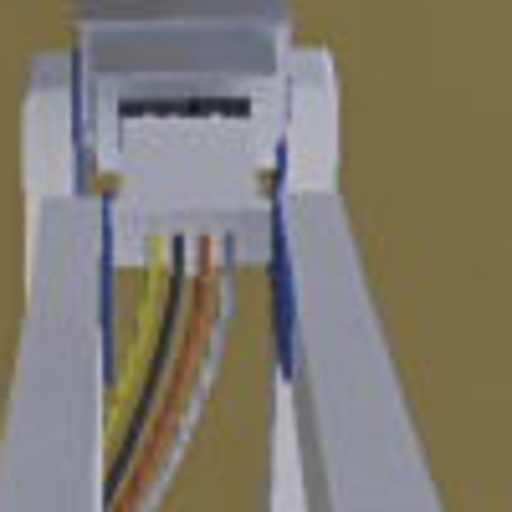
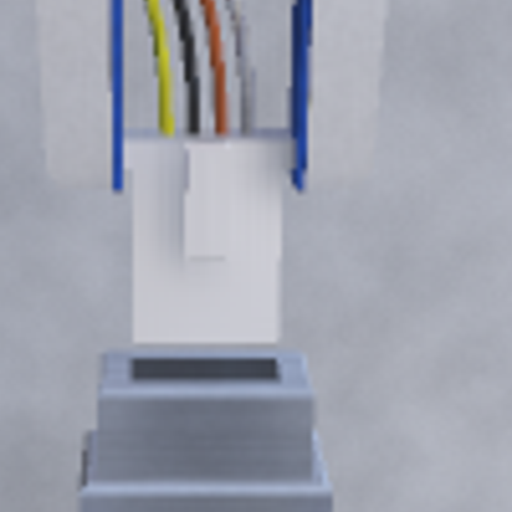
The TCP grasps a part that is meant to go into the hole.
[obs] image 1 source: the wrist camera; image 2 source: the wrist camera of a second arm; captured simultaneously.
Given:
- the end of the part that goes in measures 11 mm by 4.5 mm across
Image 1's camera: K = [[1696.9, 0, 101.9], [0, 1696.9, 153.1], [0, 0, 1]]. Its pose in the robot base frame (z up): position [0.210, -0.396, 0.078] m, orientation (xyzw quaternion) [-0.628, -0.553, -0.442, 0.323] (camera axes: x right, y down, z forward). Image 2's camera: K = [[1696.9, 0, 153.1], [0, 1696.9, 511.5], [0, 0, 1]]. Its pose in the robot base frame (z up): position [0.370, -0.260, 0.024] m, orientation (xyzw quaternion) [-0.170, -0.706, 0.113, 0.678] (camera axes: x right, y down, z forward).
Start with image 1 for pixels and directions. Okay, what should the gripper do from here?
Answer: It's lined up and straight, so push it straight in.
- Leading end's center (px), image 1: (184, 138)
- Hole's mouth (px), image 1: (183, 124)
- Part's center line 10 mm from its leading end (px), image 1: (188, 199)
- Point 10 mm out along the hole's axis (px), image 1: (187, 183)
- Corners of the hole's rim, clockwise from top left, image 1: (117, 99), (250, 97), (249, 148), (118, 150)
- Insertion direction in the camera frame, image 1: [0.01, -0.50, 0.86]
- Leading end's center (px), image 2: (204, 338)
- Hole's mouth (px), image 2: (204, 369)
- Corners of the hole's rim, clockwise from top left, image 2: (130, 358), (276, 358), (281, 380), (129, 380)
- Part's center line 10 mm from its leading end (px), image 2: (206, 211)
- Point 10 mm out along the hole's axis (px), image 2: (206, 244)
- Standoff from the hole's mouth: 2.6 mm
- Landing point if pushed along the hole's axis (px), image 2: (204, 369)
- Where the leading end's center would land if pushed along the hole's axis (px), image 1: (183, 124)
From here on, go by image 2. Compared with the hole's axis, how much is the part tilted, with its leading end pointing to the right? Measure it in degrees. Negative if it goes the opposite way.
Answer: 0
